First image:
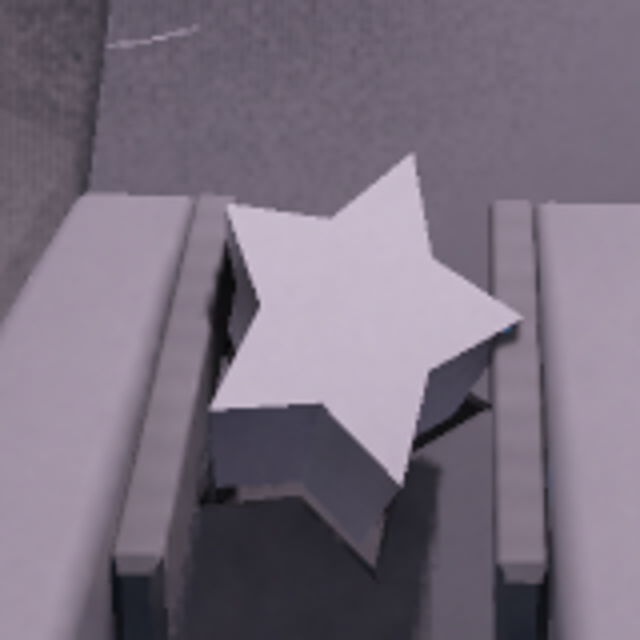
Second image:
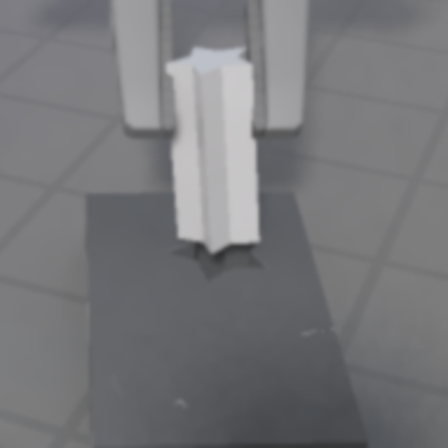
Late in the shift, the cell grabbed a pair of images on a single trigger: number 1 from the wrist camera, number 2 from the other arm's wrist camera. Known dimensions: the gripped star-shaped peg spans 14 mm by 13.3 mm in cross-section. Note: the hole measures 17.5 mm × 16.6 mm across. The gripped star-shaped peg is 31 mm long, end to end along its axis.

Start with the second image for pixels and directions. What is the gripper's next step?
Tilt the gripped star-shaped peg's top 7° right and 6° closer to the camera, pivoting on its tip. Move the gripped star-shaped peg 1 mm closer to the camera. Then push it straight in.
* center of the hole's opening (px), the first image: (329, 407)
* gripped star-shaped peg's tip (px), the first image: (325, 410)
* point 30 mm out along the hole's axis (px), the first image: (295, 235)
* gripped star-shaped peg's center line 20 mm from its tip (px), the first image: (342, 352)
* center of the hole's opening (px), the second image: (220, 250)
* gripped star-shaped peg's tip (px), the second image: (221, 233)
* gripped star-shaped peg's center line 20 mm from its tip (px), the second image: (215, 123)
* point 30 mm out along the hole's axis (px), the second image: (232, 89)
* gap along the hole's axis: 3 mm
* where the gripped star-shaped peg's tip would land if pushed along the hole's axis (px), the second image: (220, 247)
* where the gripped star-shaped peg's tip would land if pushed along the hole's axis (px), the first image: (328, 423)
